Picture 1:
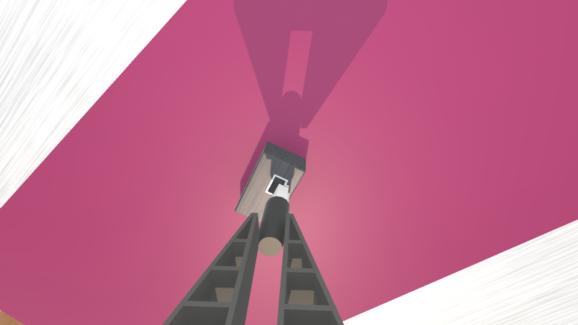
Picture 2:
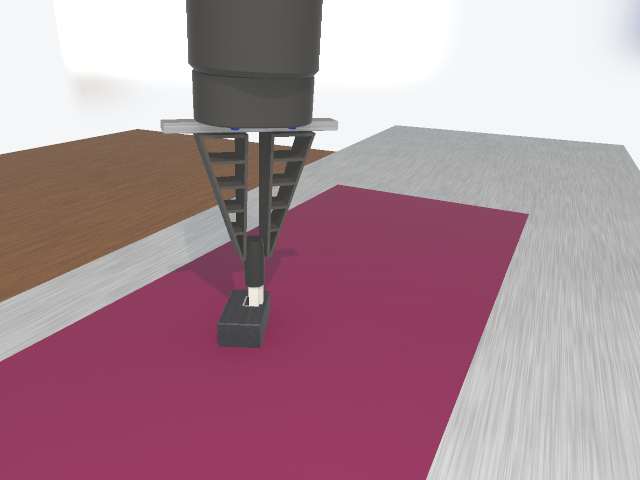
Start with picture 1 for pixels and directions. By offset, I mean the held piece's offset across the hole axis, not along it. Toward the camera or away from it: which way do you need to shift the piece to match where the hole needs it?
Toward
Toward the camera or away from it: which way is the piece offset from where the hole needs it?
Away
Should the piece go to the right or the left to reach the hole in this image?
The left
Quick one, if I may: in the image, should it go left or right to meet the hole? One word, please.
left
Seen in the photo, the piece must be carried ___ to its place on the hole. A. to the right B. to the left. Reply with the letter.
B
